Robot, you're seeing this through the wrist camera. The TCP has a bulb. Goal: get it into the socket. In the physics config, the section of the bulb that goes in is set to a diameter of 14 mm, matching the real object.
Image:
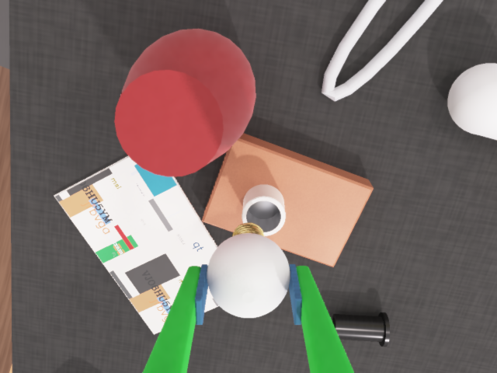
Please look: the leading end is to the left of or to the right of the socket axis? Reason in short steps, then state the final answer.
Leading end at [248, 236], socket at [263, 216]
Gap along the axis ≈ 9.9 mm
Pushed straight in, it lands at [249, 226]
Its miss has a component of 14.1 px to the left
Scale that way ≈ 2.26 px/mm
Offset = 14.1 / 2.26 = 6.2 mm
So: Left
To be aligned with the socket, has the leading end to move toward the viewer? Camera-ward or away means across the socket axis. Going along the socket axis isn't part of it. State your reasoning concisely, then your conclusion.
Leading end at [248, 236], socket at [263, 216]
Gap along the axis ≈ 9.9 mm
Pushed straight in, it lands at [249, 226]
Its miss has a component of 10.2 px away from the viewer
Scale that way ≈ 2.05 px/mm
Offset = 10.2 / 2.05 = 5.0 mm
So: Yes
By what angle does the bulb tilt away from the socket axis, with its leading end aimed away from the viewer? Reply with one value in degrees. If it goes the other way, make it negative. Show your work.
If it were straight, the bulb would be seen about 27° from end-on
It's seen about 26° from end-on
Its tail end leans 27 - 26 = 1° toward the viewer, so its leading end points away from the viewer
So: 1
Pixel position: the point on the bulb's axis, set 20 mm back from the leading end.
[248, 259]
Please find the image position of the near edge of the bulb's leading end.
[248, 222]
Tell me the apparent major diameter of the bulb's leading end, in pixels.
32
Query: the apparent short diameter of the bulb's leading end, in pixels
28
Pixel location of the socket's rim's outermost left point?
[246, 216]
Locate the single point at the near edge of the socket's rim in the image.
[264, 200]
